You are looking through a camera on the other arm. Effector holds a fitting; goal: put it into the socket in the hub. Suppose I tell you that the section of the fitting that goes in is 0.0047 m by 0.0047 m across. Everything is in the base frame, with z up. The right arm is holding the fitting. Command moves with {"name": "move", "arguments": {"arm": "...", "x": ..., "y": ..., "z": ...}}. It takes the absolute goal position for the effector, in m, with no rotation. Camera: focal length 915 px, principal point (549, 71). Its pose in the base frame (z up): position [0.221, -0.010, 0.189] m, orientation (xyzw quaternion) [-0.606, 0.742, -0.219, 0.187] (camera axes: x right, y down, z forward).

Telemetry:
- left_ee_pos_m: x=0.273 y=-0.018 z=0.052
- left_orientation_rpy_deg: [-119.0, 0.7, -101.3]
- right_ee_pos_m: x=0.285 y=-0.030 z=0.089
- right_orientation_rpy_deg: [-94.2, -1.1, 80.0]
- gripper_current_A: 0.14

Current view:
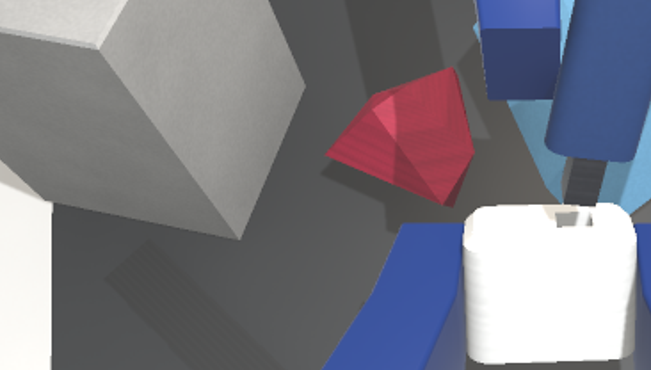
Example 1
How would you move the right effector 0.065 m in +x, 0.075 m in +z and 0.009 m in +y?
{"name": "move", "arguments": {"arm": "right", "x": 0.350, "y": -0.021, "z": 0.164}}
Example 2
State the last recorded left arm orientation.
[-119.0, 0.7, -101.3]
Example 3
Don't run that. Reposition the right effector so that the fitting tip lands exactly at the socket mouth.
{"name": "move", "arguments": {"arm": "right", "x": 0.284, "y": -0.029, "z": 0.083}}
